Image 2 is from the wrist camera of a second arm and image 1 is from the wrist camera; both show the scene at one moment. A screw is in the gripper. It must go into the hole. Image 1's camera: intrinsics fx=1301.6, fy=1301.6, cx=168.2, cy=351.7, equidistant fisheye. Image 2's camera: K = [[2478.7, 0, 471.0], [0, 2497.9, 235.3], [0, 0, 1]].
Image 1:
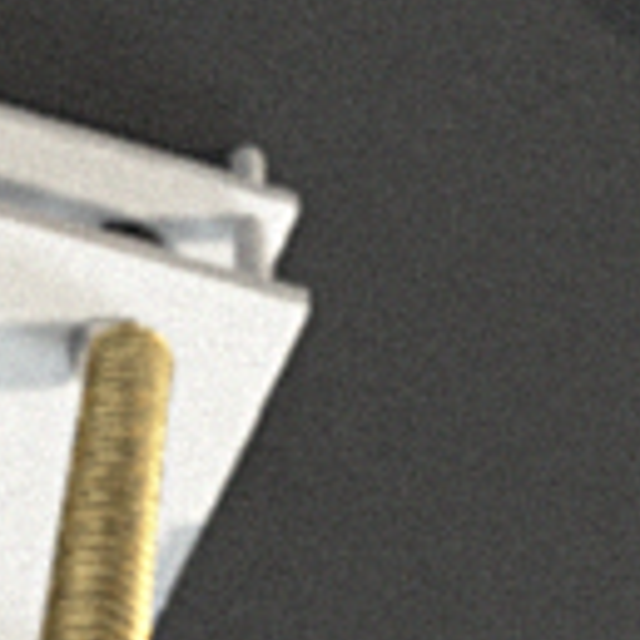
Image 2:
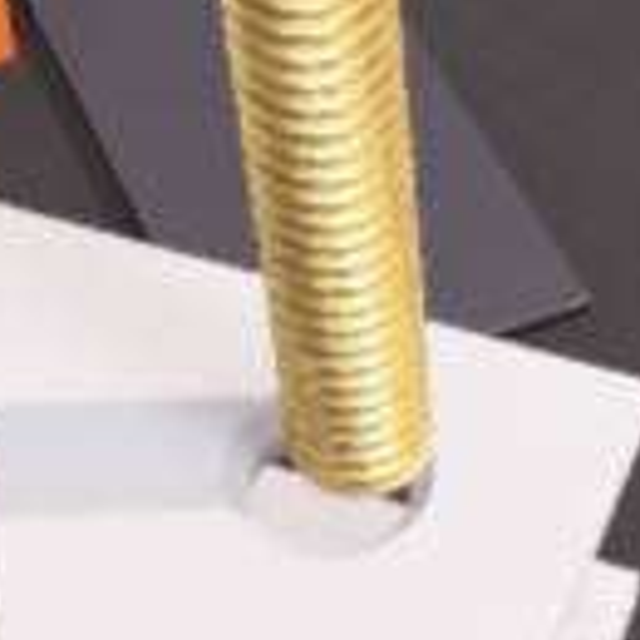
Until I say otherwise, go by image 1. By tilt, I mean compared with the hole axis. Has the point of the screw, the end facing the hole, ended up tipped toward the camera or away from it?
Toward the camera
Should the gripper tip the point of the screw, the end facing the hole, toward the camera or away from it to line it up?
Away from it
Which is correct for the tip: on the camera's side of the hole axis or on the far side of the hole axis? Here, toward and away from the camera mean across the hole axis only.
camera's side
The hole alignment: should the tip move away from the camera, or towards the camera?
away
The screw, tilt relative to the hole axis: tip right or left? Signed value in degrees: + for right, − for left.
2.1
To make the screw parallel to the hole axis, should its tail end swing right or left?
right
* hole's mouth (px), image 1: (113, 367)
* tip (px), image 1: (130, 354)
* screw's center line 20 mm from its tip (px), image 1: (117, 455)
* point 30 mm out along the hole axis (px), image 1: (98, 521)
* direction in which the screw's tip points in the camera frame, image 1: [0.06, -0.62, 0.78]
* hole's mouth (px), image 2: (327, 471)
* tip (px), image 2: (361, 443)
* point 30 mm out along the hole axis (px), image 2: (310, 202)
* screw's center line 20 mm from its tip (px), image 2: (341, 275)
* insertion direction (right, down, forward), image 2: [0.00, 0.70, 0.71]
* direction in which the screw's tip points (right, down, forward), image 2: [0.04, 0.68, 0.73]
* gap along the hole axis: 0.4 mm
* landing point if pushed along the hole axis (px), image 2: (361, 446)
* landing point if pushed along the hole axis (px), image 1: (131, 352)
